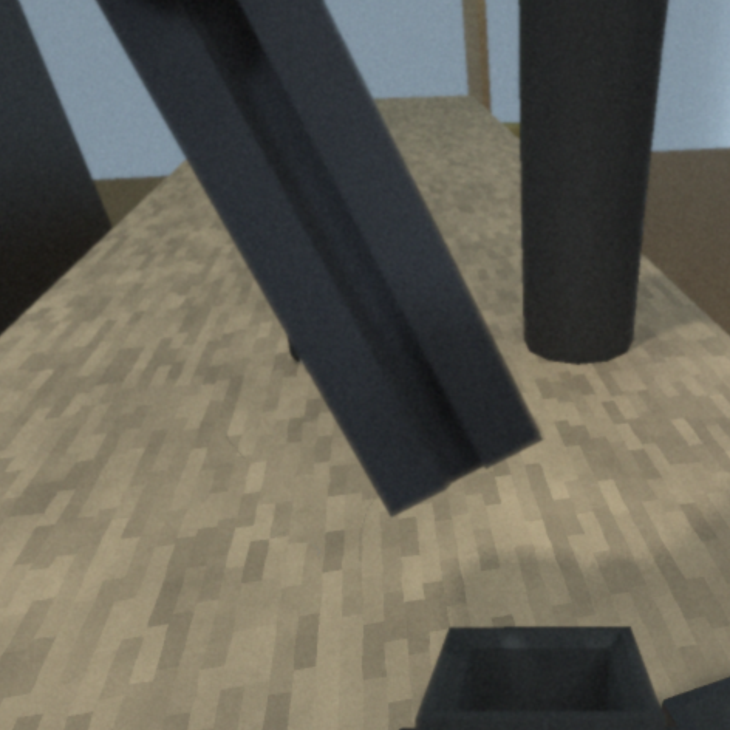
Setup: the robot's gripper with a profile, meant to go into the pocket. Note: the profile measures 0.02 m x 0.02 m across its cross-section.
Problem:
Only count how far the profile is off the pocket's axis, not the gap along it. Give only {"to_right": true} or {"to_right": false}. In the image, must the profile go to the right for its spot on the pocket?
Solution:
{"to_right": true}
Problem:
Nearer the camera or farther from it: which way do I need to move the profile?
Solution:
Nearer the camera.
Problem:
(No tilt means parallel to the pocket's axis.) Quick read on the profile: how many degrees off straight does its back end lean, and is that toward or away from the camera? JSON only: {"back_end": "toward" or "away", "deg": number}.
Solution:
{"back_end": "away", "deg": 2}
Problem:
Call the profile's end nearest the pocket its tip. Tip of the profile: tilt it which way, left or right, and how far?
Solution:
27° to the left
